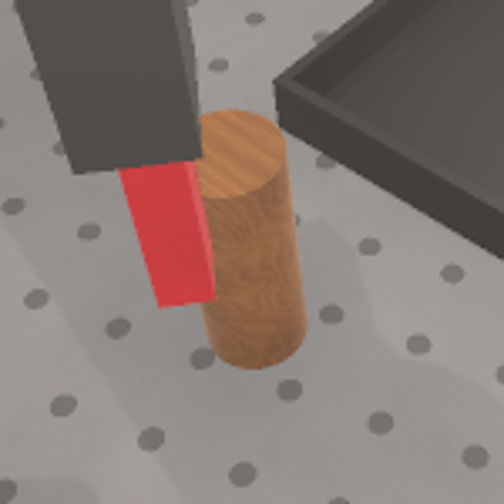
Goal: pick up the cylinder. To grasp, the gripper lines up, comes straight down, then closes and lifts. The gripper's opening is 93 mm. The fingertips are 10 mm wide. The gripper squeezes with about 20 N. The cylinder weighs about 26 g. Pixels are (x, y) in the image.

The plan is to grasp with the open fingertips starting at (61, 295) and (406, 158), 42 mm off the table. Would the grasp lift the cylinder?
Yes
